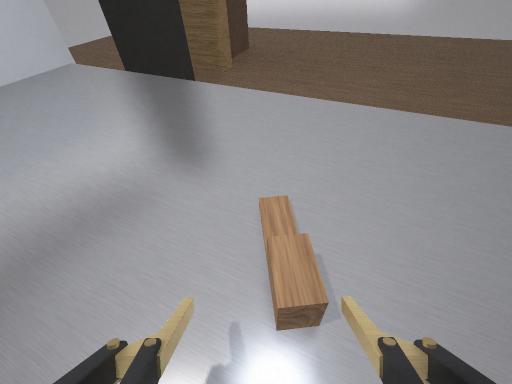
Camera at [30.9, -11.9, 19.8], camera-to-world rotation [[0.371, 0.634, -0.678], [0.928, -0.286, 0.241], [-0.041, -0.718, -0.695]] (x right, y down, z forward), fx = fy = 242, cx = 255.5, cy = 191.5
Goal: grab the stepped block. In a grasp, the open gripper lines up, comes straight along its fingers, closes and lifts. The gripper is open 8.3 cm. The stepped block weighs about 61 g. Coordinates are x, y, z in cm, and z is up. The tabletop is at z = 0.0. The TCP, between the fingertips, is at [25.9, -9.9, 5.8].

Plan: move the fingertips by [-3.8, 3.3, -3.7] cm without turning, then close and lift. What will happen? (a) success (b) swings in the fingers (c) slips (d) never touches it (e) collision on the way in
a
